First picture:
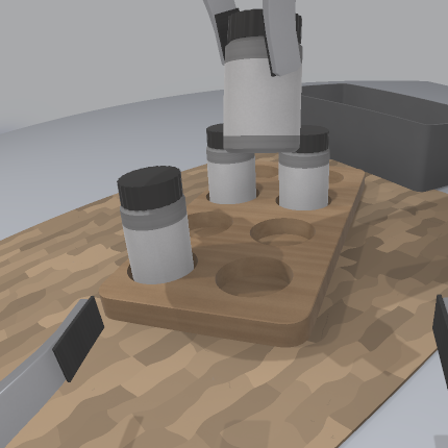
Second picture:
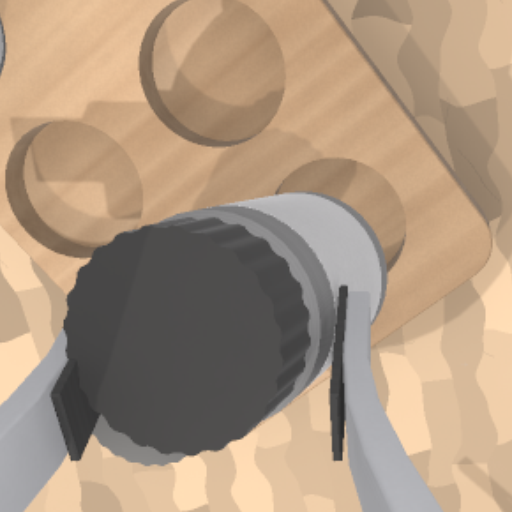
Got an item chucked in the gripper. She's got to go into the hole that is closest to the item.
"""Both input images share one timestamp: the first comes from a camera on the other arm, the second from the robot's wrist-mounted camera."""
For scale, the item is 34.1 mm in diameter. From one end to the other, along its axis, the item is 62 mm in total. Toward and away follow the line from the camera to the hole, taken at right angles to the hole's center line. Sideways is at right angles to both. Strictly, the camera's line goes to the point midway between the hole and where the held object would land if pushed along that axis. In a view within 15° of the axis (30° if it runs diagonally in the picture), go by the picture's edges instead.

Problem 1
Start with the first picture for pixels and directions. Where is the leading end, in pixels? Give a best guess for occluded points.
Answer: (261, 151)
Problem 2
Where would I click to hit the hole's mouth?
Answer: (254, 275)
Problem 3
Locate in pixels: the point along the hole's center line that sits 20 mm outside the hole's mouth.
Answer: (251, 239)
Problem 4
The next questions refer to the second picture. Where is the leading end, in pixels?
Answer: (310, 273)
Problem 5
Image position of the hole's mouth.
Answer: (336, 227)
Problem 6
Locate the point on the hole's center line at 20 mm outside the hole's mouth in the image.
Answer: (329, 246)
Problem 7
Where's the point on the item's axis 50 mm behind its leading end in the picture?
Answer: (207, 324)
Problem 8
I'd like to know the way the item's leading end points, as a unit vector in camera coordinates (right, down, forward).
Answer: [0.21, -0.21, 0.95]
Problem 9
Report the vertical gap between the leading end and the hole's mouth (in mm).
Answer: 63 mm
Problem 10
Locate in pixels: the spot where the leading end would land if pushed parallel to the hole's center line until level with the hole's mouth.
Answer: (339, 205)
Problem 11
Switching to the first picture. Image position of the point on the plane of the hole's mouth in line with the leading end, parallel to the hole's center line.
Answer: (265, 272)
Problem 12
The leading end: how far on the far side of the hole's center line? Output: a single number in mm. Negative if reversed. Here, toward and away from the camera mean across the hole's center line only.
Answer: 3
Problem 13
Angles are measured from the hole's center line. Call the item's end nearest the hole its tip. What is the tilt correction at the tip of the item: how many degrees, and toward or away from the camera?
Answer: 13° away from the camera
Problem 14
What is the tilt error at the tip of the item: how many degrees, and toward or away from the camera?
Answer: 13° toward the camera
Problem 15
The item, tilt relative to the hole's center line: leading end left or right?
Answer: left
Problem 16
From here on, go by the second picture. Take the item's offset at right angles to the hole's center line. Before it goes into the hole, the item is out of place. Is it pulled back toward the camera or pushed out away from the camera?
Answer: Pulled back
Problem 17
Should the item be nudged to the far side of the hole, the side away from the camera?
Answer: Yes
